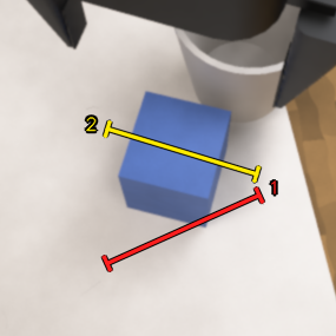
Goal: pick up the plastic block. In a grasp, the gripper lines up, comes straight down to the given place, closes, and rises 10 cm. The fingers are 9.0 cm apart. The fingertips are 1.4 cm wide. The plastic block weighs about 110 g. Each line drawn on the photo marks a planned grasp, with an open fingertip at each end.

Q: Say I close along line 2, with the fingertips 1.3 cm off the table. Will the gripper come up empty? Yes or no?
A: No
